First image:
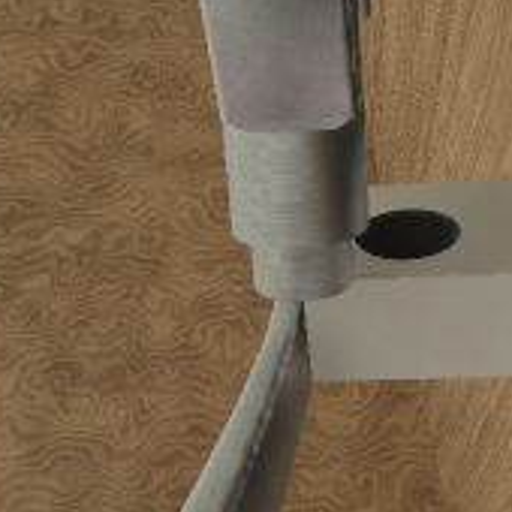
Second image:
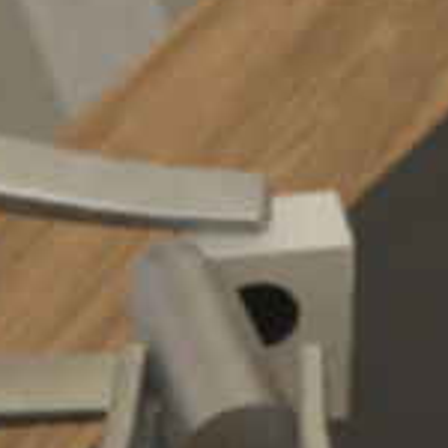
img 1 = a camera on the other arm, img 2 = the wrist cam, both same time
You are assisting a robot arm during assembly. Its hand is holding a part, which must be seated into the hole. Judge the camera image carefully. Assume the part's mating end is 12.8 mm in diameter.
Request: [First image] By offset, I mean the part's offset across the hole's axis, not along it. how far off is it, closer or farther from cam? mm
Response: closer, 13 mm
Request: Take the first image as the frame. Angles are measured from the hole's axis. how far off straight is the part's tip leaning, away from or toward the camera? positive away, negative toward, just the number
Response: -9.7°
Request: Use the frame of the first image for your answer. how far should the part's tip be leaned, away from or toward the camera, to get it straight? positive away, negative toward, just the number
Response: +9.7°
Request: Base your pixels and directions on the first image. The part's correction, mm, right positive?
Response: 14 mm
